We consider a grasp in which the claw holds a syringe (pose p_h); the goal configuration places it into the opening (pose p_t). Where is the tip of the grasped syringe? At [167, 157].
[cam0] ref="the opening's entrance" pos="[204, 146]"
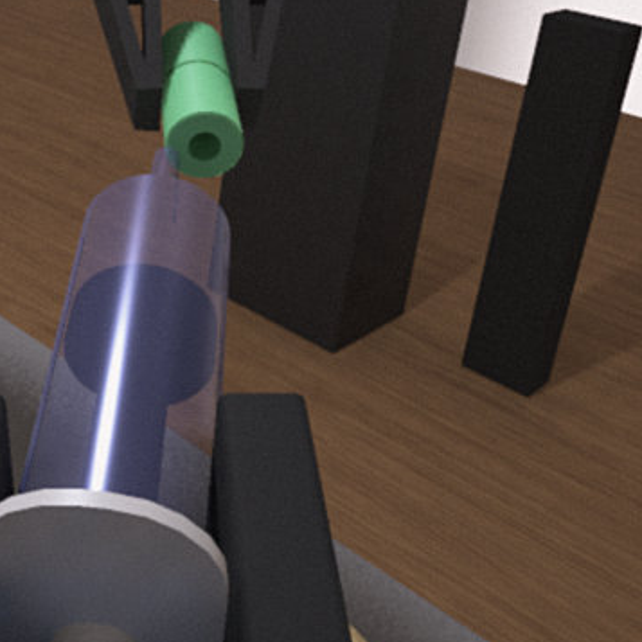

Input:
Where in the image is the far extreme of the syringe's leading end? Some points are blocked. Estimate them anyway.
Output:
[169, 167]

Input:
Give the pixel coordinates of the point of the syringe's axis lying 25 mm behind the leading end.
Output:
[151, 264]

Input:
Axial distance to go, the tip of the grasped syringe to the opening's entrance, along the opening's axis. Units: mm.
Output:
1.1 mm

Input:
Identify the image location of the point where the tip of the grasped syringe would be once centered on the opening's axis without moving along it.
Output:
[205, 150]

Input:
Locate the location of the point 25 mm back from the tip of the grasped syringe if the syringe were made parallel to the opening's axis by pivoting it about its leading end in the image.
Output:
[176, 258]

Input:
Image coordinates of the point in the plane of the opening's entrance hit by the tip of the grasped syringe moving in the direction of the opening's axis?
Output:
[167, 153]

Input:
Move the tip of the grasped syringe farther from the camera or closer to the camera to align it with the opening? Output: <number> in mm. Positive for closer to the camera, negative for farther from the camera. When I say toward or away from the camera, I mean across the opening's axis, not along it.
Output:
0.4

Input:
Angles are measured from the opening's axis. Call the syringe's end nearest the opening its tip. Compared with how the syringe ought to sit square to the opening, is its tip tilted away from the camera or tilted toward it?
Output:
Toward it

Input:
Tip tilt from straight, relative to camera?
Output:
2° toward the camera.

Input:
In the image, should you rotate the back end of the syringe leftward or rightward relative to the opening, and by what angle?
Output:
Rightward, 8°

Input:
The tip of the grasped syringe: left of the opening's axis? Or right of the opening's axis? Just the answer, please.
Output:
left
